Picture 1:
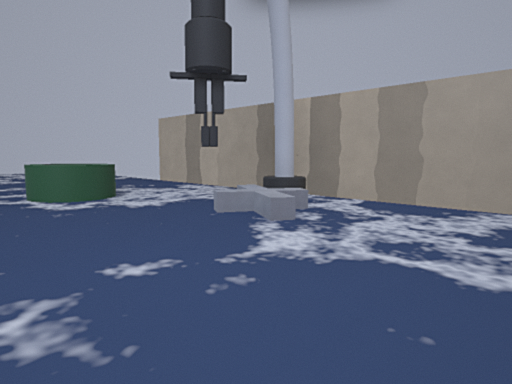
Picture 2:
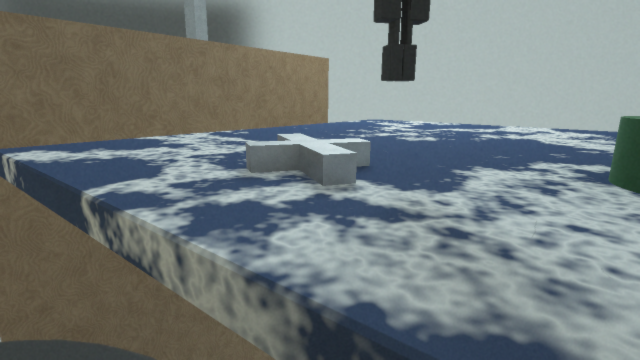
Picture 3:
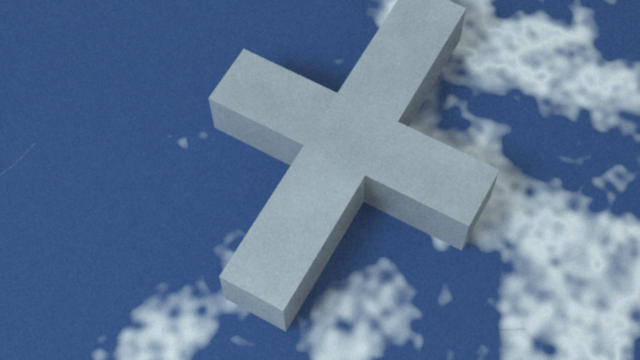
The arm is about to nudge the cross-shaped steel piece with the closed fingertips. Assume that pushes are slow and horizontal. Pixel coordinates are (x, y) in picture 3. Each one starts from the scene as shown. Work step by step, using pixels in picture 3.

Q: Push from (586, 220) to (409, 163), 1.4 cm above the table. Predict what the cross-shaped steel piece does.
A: Center of mass: (350, 147)
The line of the push goes through the center of mass.
That leaves almost no lever to turn it.
Answer: It slides along with almost no turn.

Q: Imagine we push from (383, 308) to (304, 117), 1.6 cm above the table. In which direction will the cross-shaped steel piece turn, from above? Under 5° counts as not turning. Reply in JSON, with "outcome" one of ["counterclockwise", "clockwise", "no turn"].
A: Center of mass: (350, 147)
Looking along the push, its line passes 1.3 cm left of the center of mass.
Pushing on the left turns it clockwise.
Answer: {"outcome": "clockwise"}

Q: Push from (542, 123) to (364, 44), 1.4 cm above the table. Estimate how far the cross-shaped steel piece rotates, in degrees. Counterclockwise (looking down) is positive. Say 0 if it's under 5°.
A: Center of mass: (350, 147)
Looking along the push, its line passes 4.2 cm right of the center of mass.
Pushing on the right turns it counterclockwise.
Answer: 29
